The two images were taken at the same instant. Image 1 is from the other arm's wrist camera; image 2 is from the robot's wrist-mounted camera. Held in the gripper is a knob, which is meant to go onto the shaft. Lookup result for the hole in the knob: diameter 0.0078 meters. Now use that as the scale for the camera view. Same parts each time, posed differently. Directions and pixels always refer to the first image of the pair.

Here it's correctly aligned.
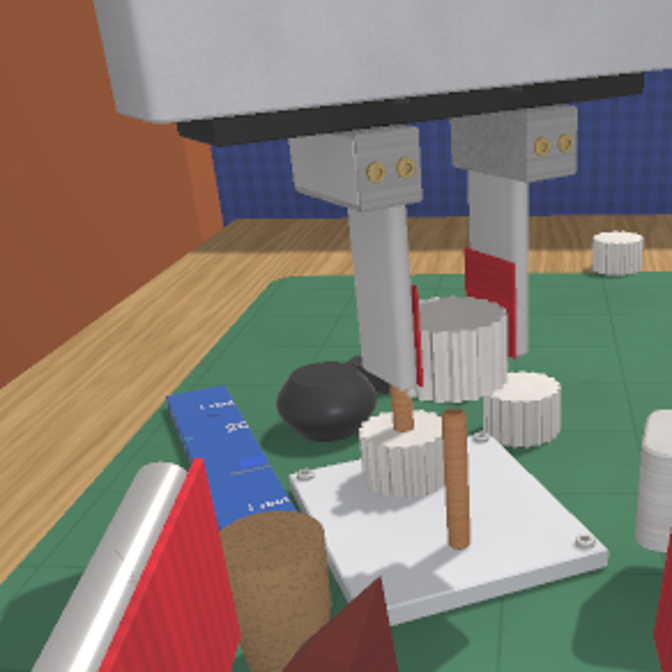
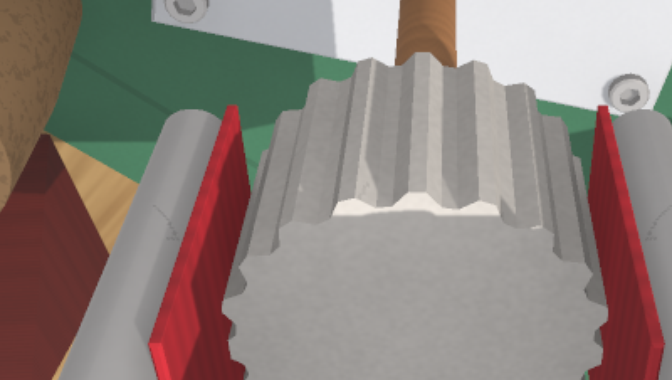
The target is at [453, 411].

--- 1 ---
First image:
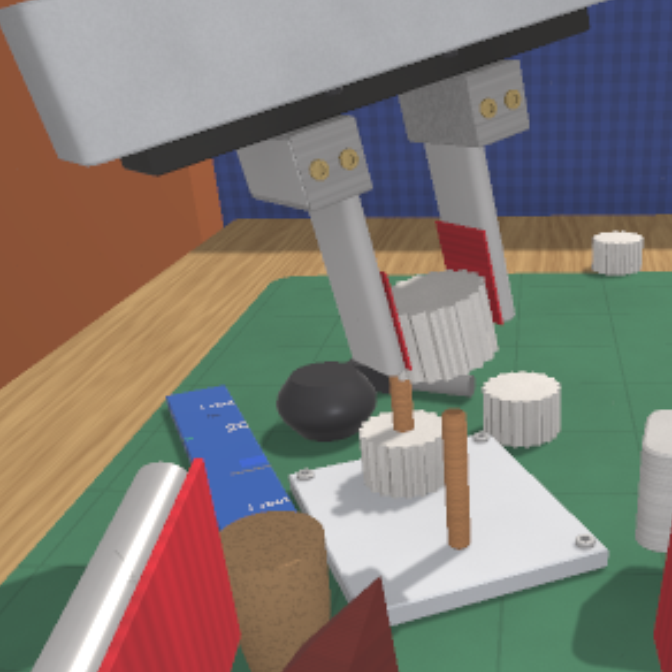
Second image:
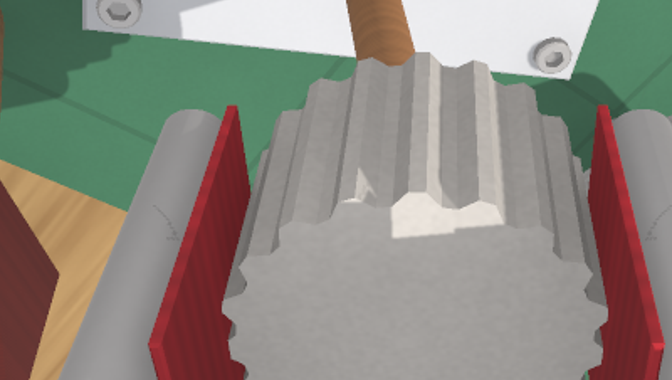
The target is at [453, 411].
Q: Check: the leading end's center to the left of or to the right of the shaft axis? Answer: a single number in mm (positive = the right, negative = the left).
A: -2
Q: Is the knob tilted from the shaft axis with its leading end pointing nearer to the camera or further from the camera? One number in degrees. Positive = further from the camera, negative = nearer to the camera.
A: 3.1
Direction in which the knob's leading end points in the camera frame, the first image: [0.20, 0.82, 0.54]

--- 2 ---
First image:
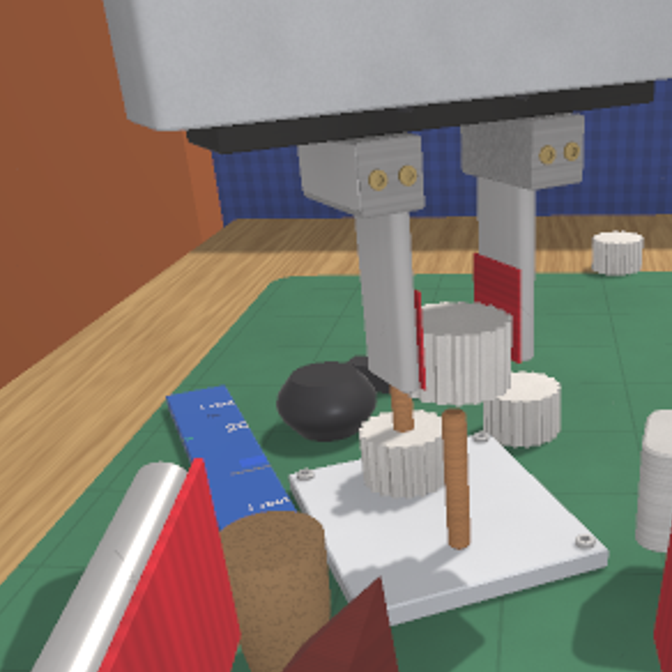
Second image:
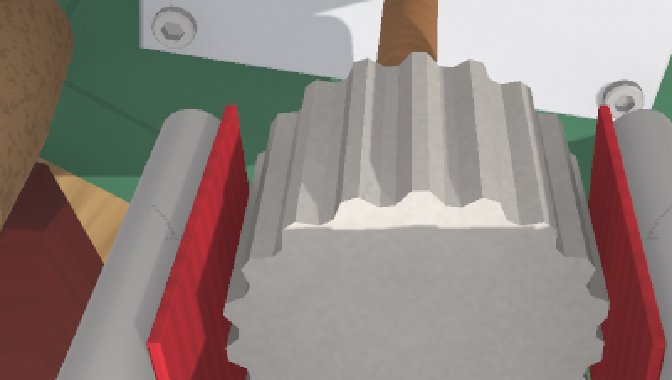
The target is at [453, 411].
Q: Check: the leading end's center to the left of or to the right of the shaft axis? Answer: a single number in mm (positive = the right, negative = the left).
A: 1
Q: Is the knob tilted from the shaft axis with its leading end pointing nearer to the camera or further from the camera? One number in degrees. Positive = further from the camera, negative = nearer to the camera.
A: -1.0
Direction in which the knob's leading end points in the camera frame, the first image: [0.00, 0.87, 0.48]

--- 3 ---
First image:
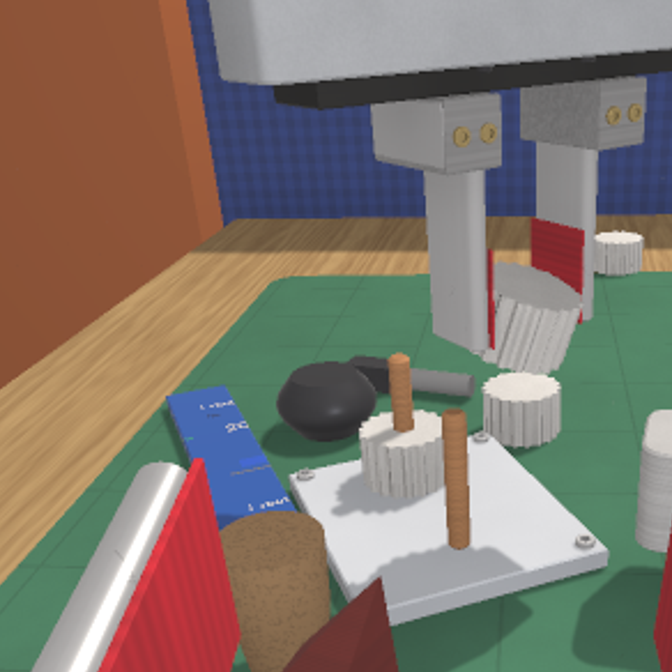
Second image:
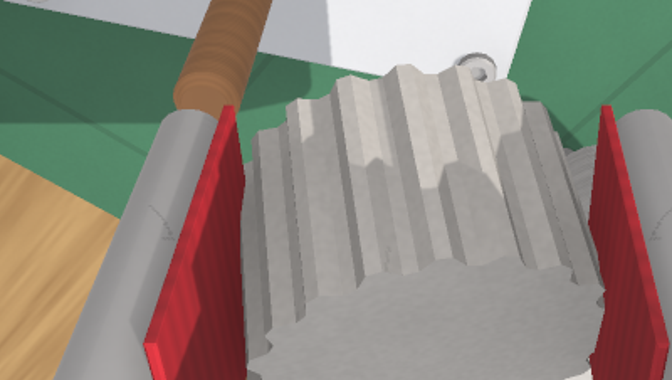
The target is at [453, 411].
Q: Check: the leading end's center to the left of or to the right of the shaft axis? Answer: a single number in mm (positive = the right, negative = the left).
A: 18
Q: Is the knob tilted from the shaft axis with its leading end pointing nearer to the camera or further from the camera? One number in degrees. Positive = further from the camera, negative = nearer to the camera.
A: 5.5
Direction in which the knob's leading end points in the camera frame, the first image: [-0.26, 0.79, 0.56]

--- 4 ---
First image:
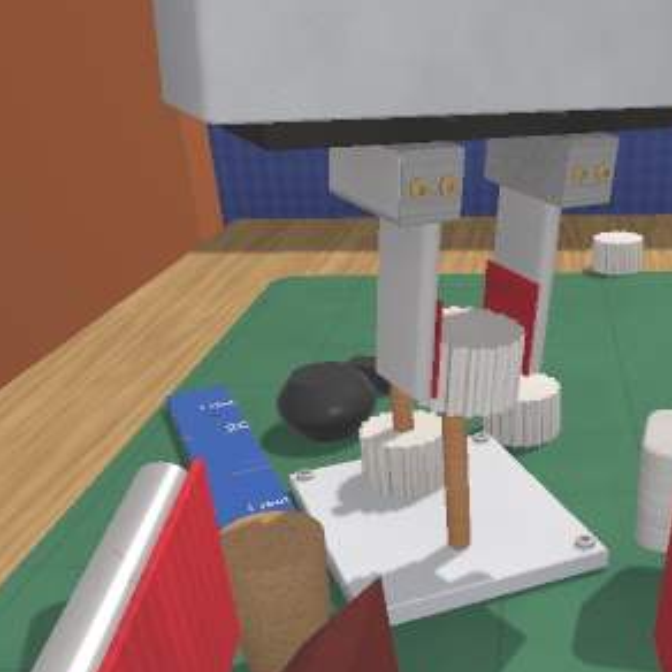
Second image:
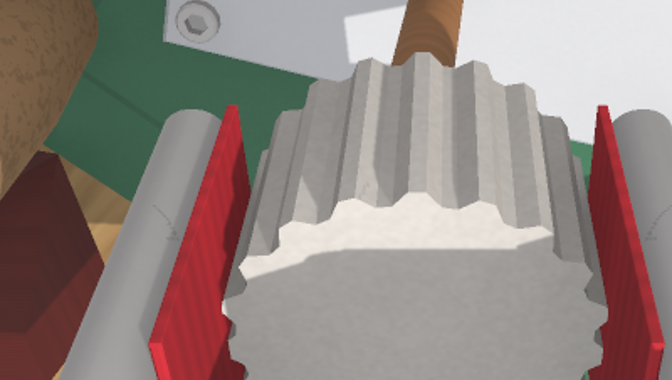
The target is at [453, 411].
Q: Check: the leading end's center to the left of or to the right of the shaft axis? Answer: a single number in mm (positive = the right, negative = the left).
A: 3
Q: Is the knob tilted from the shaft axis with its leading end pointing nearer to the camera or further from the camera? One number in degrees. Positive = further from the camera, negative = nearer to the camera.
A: 2.5
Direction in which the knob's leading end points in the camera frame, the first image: [-0.08, 0.84, 0.53]

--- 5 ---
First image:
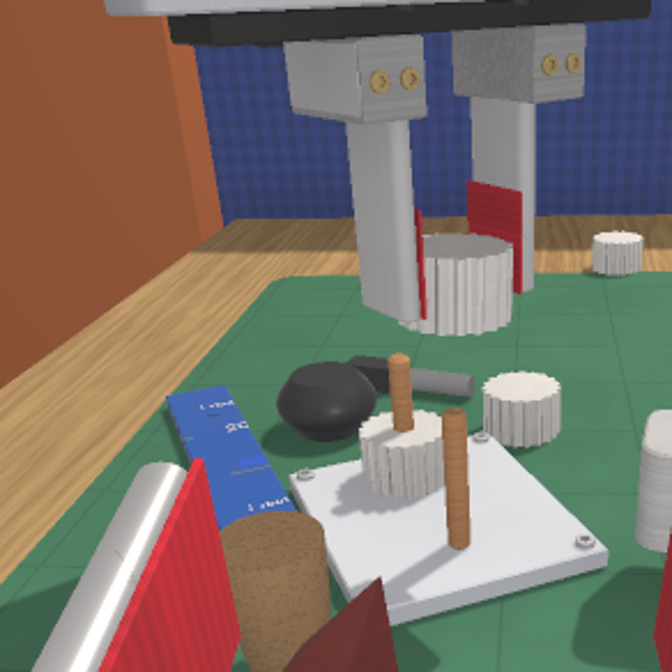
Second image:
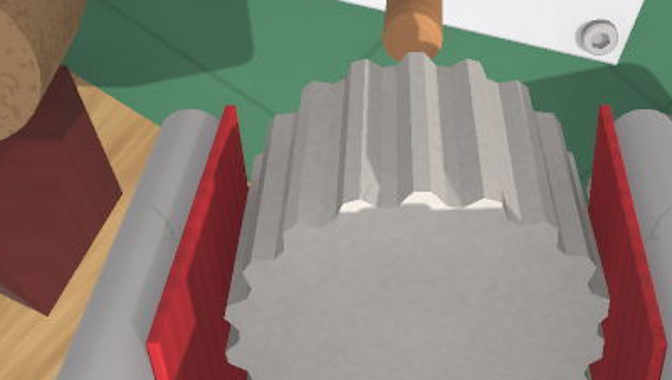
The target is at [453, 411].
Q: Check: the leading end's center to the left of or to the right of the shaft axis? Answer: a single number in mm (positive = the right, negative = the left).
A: 1
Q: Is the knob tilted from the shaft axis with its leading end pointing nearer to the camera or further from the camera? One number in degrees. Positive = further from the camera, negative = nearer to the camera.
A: -1.7
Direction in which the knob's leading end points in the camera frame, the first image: [-0.01, 0.88, 0.47]
